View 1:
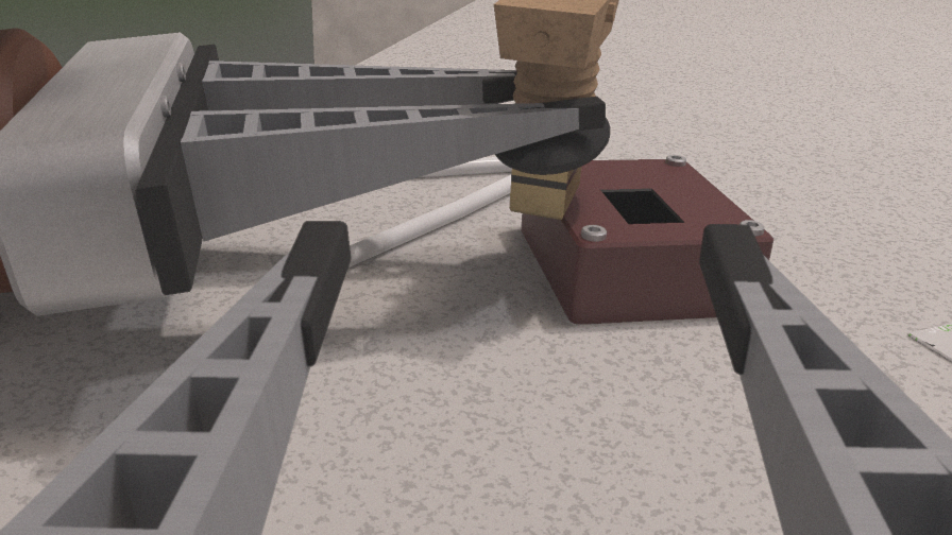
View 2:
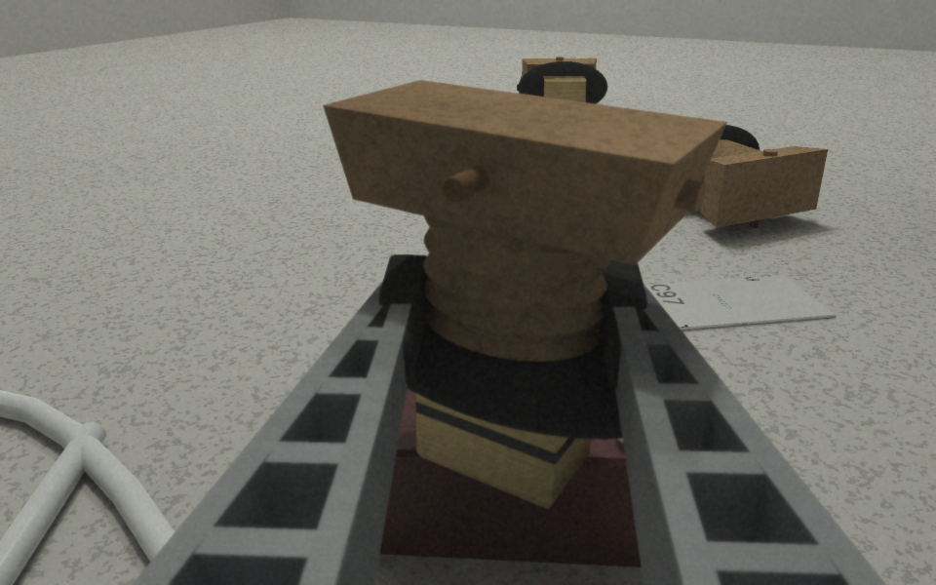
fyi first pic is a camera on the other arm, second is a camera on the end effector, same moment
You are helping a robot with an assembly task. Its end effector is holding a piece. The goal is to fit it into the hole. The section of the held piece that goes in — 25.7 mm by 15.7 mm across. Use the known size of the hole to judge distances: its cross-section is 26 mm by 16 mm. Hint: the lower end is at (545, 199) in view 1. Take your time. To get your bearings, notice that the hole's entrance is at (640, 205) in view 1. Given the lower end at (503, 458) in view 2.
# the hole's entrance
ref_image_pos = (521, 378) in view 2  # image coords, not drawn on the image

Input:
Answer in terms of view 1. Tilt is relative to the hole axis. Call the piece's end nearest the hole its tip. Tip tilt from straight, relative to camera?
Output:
2.0° away from the camera.
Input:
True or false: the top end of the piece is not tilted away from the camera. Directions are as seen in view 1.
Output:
True
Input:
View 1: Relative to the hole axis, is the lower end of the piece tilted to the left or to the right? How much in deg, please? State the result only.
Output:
0.5° left
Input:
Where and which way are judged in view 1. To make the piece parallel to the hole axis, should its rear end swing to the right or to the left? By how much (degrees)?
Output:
0.5° left
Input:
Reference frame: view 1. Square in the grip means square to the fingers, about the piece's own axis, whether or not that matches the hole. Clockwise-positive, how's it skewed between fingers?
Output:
+27.5°
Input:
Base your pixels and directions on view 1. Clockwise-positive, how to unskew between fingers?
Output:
-27.5°
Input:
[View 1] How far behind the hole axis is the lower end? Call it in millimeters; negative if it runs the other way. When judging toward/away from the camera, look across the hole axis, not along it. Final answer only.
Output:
-6.8
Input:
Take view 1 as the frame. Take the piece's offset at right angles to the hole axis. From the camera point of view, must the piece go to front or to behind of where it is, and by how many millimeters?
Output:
To behind, 6.8 mm
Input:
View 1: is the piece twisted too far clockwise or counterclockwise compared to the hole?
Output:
clockwise
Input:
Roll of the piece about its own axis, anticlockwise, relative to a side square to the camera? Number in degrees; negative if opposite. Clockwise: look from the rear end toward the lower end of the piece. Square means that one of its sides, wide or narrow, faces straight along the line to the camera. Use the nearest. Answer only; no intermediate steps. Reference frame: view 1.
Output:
-10.3
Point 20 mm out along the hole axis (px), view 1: (649, 141)
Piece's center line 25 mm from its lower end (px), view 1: (552, 118)
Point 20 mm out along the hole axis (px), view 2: (523, 291)
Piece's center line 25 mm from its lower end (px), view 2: (509, 332)
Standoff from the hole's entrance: 1.6 mm
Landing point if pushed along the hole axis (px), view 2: (502, 465)
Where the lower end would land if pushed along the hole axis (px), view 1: (544, 204)
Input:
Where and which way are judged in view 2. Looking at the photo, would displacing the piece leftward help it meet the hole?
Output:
No
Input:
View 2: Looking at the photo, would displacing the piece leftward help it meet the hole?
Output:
No
